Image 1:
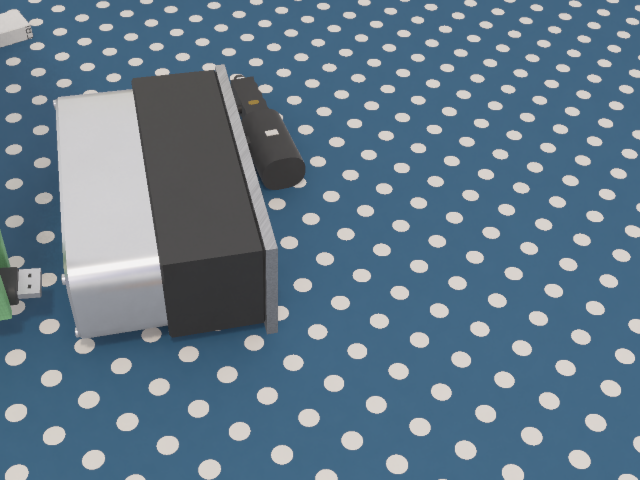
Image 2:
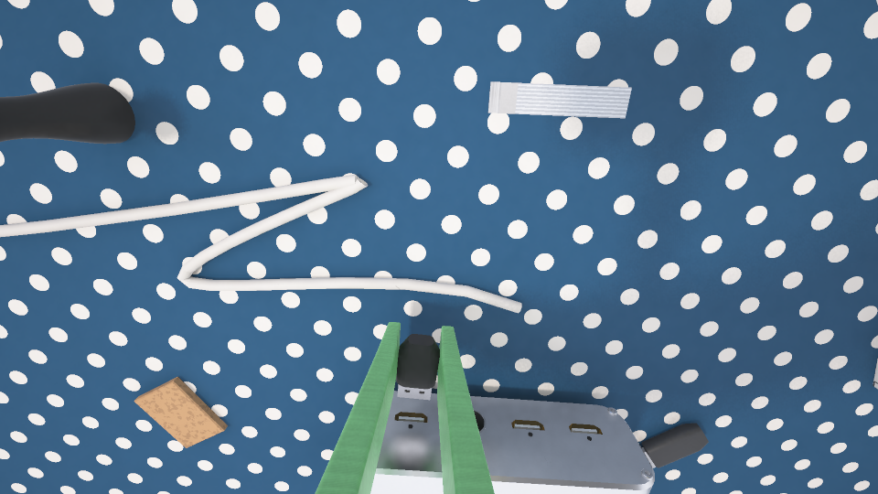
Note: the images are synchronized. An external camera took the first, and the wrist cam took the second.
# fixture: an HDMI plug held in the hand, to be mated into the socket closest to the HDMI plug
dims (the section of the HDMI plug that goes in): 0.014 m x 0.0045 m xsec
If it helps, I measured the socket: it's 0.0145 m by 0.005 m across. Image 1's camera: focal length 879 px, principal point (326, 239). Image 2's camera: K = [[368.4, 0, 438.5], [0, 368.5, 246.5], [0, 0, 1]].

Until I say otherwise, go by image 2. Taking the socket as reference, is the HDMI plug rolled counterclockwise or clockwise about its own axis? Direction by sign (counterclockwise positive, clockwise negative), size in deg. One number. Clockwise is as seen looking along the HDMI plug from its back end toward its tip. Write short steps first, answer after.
Across its tip, its midline runs from (397, 393) to (430, 396)
Matched to the socket, that would run from (397, 393) to (430, 396)
So it's rolled about 0°
=> 0
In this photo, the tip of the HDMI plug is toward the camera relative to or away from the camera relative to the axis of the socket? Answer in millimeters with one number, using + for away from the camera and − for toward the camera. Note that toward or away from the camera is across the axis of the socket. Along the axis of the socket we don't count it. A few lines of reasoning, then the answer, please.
Image 2: tip at (413, 394), socket at (411, 417)
Image 1: tip at (41, 284), socket at (72, 279)
Let g be the gap along the axis, d the offset away from image 2's camera, and s the offset to the right in image 2
s ≈ 0.4 mm
In image 2 it looks 8.7 mm out along the axis: 0.68 g + 0.73 d = 8.7
In image 1 it looks 12.5 mm out along the axis: 1.0 g - 0.06 d - 0.06 s = 12.5
Solving: g = 12.5 mm, d = 0.2 mm
=> 0.2
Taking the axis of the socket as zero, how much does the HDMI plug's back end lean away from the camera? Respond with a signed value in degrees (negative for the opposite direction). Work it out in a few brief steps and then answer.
If it were straight, the HDMI plug would be seen about 46° from end-on
It's seen about 42° from end-on
Its back end leans 46 - 42 = 4° toward the camera, so its tip points away from the camera
=> -4
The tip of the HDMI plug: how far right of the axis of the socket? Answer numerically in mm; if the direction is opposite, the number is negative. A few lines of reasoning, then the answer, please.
Tip at (413, 394), socket at (411, 417)
Gap along the axis ≈ 12.5 mm
Pushed straight in, it lands at (412, 416)
Its miss has a component of 0.8 px right
Scale that way ≈ 2.26 px/mm
Offset = 0.8 / 2.26 = 0.4 mm
=> 0.4
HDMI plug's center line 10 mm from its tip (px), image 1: (15, 285)
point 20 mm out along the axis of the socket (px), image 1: (22, 287)
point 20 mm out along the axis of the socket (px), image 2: (414, 381)
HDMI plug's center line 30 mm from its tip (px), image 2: (420, 340)
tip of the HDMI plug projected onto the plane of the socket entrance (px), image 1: (72, 279)
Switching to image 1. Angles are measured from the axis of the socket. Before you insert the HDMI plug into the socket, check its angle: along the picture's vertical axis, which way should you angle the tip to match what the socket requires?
Up
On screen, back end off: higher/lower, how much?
Higher, 5°
